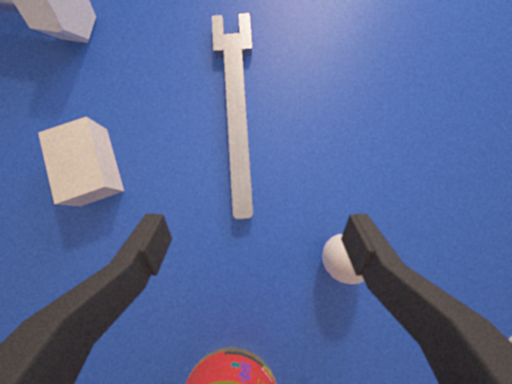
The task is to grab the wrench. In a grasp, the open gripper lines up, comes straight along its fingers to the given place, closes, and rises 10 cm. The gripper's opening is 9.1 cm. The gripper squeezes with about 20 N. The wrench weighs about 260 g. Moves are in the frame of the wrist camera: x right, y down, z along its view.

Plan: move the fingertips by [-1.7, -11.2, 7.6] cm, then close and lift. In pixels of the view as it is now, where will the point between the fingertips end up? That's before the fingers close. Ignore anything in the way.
[237, 86]

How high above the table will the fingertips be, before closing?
1.2 cm

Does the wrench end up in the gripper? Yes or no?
Yes
